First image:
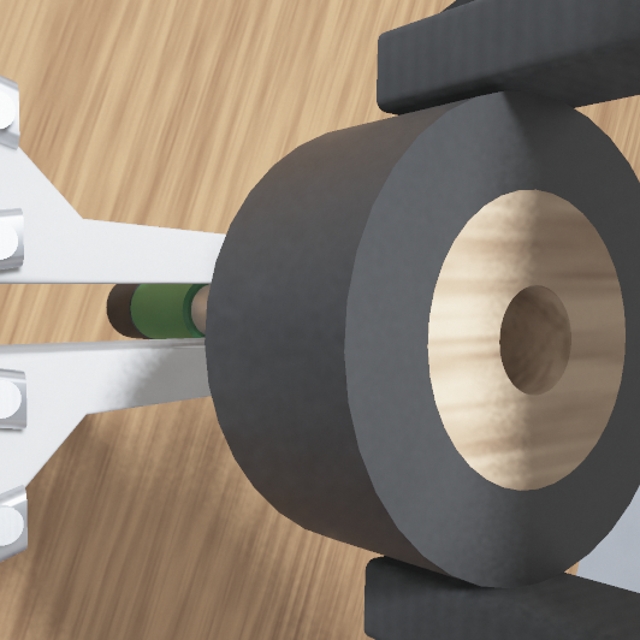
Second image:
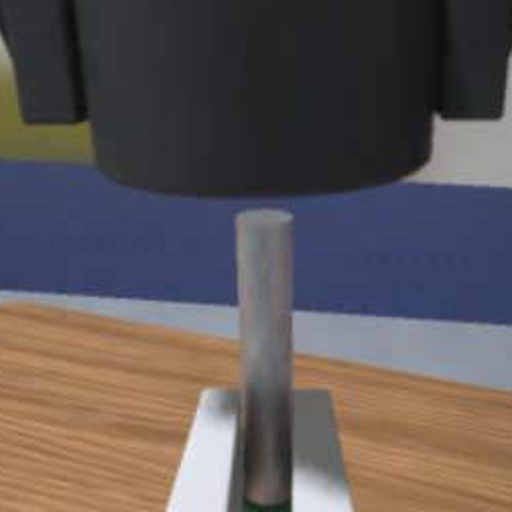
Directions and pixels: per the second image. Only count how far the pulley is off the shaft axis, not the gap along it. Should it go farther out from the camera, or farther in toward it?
Farther out from the camera, 18.0 mm.
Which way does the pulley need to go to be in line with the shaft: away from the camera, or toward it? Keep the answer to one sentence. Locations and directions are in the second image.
It needs to go away from the camera.
